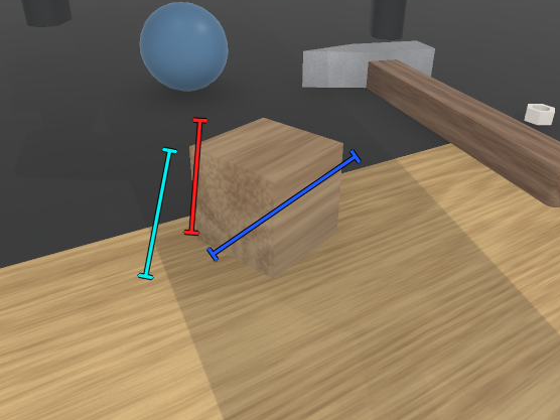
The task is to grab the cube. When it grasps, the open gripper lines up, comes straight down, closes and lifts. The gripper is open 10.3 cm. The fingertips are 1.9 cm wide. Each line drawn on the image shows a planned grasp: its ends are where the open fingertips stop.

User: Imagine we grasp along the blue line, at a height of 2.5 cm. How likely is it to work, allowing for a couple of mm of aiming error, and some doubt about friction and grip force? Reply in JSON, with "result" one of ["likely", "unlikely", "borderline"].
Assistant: {"result": "likely"}
